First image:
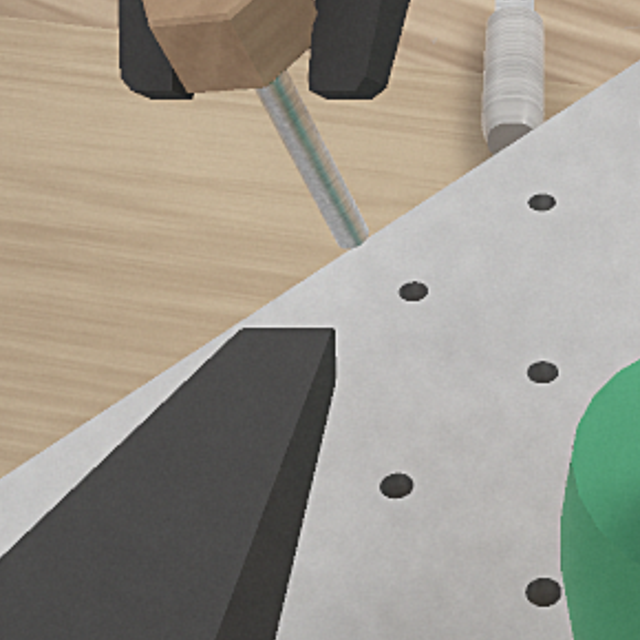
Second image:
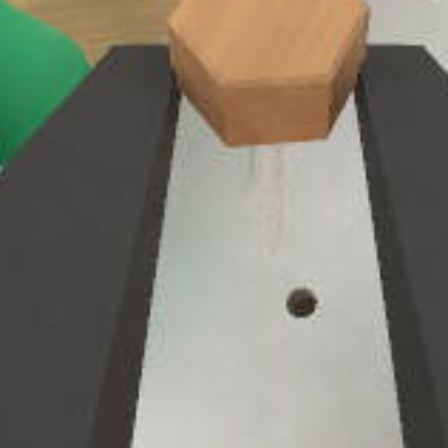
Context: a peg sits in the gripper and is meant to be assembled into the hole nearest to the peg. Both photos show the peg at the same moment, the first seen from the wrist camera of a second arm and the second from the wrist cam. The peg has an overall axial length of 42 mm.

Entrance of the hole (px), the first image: (396, 485)
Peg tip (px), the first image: (352, 236)
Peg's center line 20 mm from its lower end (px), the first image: (291, 118)
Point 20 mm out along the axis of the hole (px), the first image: (384, 383)
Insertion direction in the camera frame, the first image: [0.03, 0.73, 0.68]
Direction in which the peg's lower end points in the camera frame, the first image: [0.28, 0.62, 0.73]
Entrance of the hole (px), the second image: (301, 303)
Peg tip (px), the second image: (268, 235)
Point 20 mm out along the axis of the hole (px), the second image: (276, 267)
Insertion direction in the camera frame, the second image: [0.20, 0.44, 0.87]
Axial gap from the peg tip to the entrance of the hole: 42.0 mm
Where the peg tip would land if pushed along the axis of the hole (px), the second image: (323, 317)
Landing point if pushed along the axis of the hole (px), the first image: (381, 467)
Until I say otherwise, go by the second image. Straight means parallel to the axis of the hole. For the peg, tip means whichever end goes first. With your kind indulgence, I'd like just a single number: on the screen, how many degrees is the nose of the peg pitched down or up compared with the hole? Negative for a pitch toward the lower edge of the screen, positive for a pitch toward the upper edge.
-11°
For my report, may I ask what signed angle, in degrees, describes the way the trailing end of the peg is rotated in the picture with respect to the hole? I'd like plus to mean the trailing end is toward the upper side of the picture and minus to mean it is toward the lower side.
+11°
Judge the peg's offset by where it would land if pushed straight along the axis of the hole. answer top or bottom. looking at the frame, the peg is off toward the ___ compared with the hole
bottom
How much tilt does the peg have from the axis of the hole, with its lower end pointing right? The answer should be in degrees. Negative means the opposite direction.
-11
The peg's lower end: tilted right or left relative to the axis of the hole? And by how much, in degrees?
11 degrees left
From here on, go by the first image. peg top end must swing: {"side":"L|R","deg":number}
{"side":"R","deg":15}
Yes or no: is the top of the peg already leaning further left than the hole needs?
yes
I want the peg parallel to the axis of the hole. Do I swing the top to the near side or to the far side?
Far side
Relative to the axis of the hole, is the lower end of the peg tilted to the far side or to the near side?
Far side
